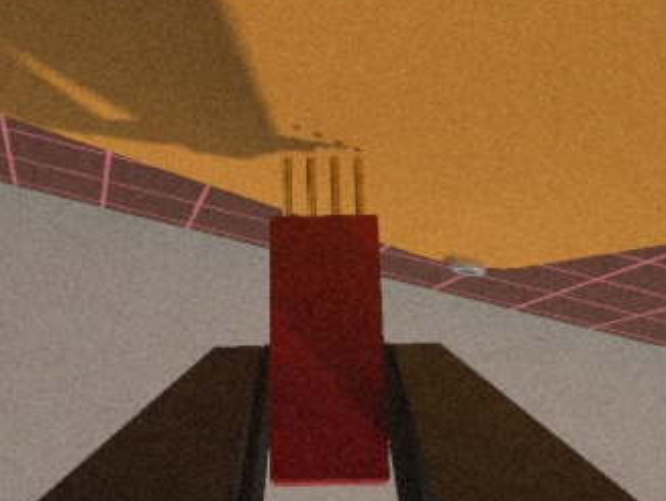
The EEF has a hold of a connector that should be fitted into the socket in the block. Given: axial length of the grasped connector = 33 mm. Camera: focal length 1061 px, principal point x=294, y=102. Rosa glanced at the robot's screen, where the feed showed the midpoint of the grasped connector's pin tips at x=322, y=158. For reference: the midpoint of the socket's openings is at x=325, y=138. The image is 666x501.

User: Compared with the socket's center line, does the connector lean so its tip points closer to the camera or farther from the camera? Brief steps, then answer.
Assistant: If it were straight, the connector would be seen about 72° from end-on
It's seen about 67° from end-on
Its back end leans 72 - 67 = 5° closer to the camera, so its tip points farther from the camera
=> farther

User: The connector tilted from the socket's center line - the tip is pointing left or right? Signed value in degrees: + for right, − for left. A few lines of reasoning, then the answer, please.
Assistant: Tip at x=322, y=158
30 mm back along its center line: x=329, y=448
If it were straight, that would be at x=263, y=444
The difference has a component of 64.3 px right
At about 10.35 px/mm, that's 64.3 / 10.35 = 6.2 mm
Its back end leans asin(6.2 / 30) = 12° that way, so its tip points left
=> -12

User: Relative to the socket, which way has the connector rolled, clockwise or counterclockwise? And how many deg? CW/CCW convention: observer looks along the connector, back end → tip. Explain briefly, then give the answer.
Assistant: Across its tip, its midline runs from x=283, y=159 to x=362, y=157
Matched to the socket, that would run from x=287, y=151 to x=356, y=165
So it's rolled about 29° counterclockwise
=> counterclockwise, 29°
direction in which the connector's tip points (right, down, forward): [-0.01, -0.90, 0.43]
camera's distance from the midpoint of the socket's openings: 11.5 cm
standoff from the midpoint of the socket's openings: 2.0 mm
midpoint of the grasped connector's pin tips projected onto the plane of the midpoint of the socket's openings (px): x=326, y=141
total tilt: 13°
